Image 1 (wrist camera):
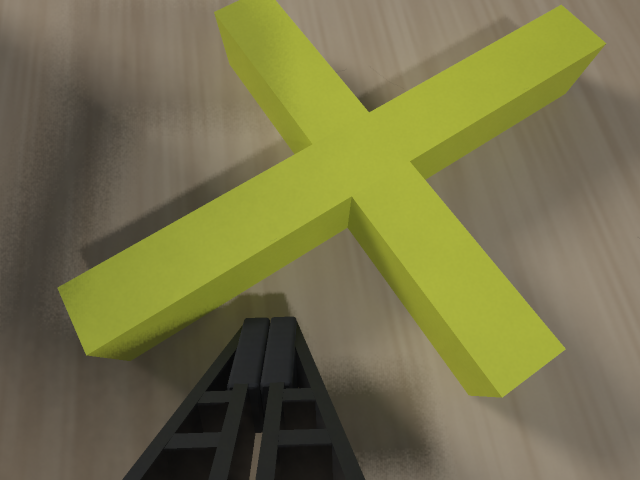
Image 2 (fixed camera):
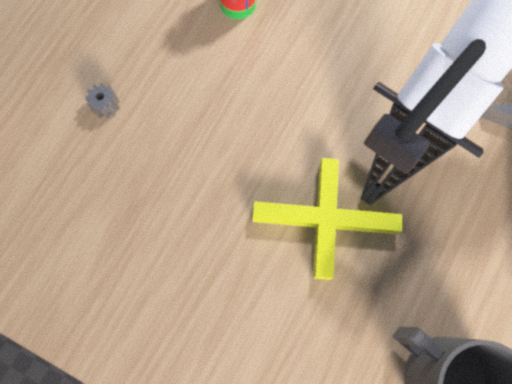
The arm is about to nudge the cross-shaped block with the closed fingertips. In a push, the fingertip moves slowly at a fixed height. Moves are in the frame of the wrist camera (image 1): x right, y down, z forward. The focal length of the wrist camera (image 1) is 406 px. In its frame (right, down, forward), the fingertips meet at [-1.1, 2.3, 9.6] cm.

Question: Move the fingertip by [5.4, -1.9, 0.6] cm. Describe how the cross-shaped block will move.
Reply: It slides, and turns counterclockwise by about 25° (seen from above).
